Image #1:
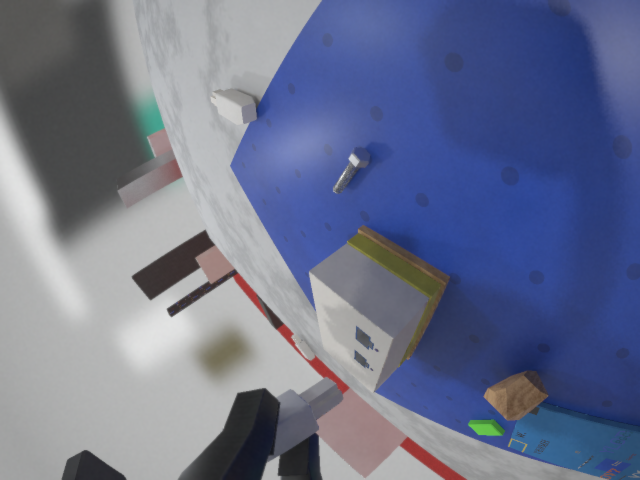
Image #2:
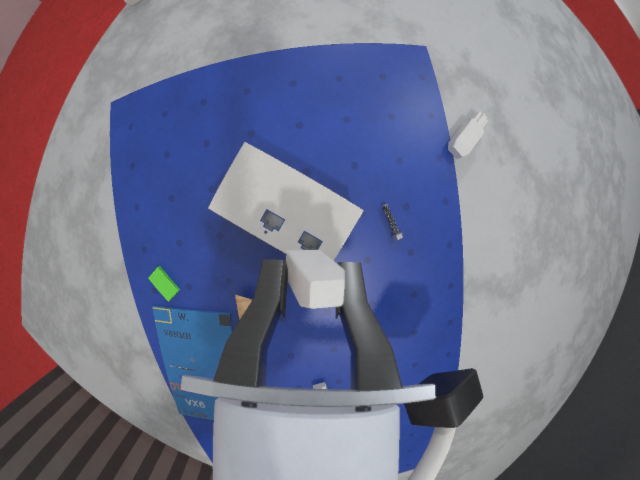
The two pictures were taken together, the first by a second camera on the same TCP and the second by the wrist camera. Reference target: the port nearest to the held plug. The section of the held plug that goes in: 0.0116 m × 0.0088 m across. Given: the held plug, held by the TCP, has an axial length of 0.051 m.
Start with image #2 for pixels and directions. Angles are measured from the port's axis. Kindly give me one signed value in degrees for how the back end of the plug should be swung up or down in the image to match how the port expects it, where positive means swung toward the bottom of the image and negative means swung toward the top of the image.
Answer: -4°
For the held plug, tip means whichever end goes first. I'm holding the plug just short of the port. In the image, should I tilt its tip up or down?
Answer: Down
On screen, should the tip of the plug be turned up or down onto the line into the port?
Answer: down
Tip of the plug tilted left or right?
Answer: Left
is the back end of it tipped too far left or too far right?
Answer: right
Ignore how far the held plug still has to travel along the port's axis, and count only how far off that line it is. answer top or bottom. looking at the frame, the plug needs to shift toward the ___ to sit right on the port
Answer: top
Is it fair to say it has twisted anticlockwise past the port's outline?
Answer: Yes
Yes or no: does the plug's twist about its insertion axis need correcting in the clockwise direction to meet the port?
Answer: Yes
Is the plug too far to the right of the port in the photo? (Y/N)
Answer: N
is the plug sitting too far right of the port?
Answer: no
